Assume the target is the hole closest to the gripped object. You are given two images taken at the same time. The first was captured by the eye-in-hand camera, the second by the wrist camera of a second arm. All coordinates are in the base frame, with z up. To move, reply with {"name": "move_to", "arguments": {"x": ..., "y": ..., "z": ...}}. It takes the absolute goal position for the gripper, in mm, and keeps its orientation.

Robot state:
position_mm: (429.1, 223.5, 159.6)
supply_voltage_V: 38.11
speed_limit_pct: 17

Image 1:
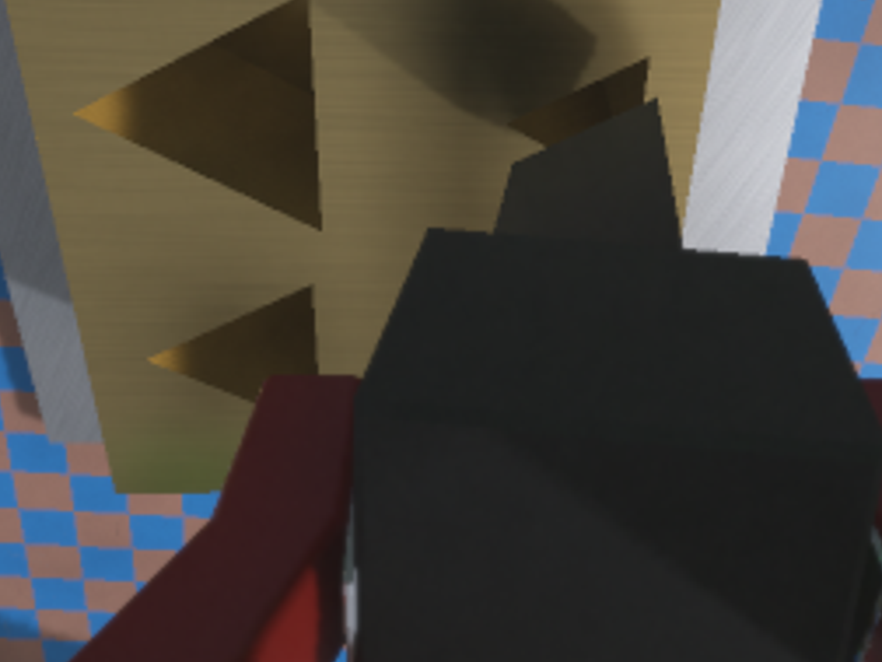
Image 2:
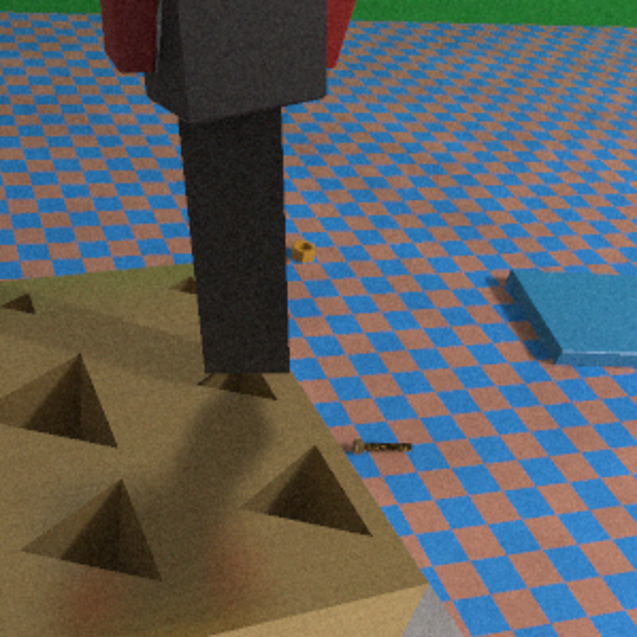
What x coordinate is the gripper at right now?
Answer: 429.1 mm
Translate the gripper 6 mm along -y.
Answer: {"name": "move_to", "arguments": {"x": 429.1, "y": 217.5, "z": 159.6}}
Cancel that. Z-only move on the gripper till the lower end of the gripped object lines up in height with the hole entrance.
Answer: {"name": "move_to", "arguments": {"x": 429.1, "y": 223.5, "z": 150.3}}
